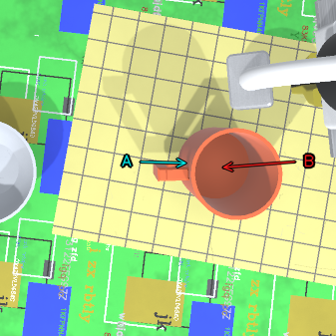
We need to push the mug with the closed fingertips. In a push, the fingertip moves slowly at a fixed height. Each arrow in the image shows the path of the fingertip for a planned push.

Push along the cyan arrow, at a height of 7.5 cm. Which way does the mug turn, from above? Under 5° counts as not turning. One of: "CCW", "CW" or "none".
none
